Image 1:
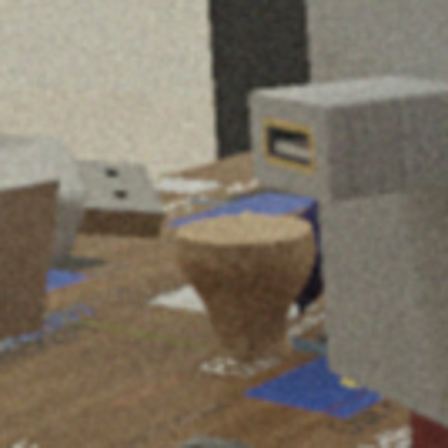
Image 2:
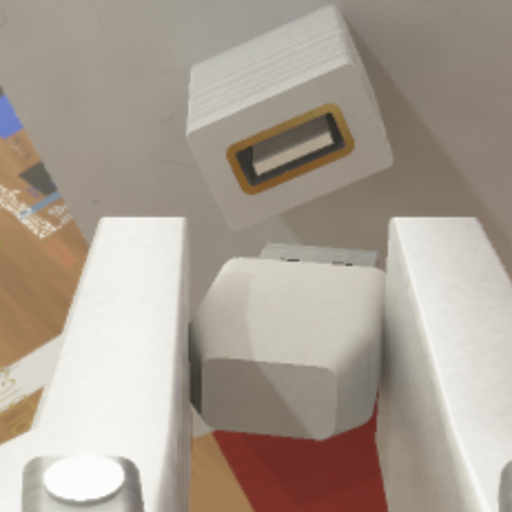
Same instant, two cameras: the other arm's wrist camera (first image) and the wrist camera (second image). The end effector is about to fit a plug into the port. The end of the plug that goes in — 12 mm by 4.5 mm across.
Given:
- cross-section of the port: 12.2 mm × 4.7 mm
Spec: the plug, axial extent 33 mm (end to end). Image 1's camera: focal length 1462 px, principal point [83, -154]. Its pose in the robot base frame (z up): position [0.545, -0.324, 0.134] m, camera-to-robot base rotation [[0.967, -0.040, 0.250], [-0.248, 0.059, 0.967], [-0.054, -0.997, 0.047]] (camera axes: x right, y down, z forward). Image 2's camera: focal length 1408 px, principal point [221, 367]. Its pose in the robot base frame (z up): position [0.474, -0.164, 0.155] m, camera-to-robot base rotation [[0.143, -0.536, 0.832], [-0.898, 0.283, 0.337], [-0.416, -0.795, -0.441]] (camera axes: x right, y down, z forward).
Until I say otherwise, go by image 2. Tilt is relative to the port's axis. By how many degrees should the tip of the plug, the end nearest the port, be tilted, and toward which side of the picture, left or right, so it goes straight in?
10° to the left
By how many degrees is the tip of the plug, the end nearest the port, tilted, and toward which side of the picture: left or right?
10° to the right
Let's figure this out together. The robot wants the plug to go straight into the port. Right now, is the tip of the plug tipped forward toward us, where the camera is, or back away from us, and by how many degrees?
Back away from us, 7 degrees.
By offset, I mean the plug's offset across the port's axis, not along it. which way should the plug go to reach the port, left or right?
left
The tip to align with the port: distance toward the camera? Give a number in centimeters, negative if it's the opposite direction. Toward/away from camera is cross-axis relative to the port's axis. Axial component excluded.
0.5
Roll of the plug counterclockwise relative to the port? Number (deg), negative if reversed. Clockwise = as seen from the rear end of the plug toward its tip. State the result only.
-25
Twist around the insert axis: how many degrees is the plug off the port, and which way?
25°, clockwise
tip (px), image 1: [152, 200]
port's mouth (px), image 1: [288, 145]
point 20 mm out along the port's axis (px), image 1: [164, 161]
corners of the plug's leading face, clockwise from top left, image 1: [145, 163], [166, 212], [159, 240], [138, 190]
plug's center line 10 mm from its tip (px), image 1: [82, 196]
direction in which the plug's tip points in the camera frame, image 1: [0.96, 0.13, 0.25]
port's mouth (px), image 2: [290, 149]
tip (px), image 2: [322, 266]
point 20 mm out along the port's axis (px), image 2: [298, 217]
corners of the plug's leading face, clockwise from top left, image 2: [265, 242], [381, 250], [378, 291], [264, 282]
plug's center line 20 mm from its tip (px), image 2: [292, 339]
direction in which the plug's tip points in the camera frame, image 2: [0.20, -0.39, 0.90]
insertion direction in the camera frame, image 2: [0.00, -0.49, 0.87]
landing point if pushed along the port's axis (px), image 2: [310, 186]
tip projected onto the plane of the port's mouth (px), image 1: [291, 181]
